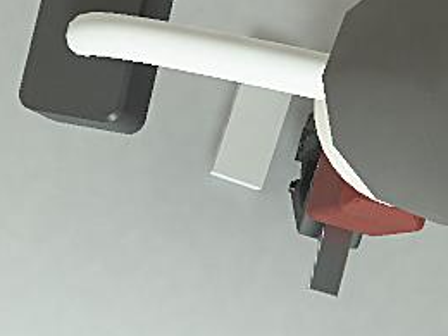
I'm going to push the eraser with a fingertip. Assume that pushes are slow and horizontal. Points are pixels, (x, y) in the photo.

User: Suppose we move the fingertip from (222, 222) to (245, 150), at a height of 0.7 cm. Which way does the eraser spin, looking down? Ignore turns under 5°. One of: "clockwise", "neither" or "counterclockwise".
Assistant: neither
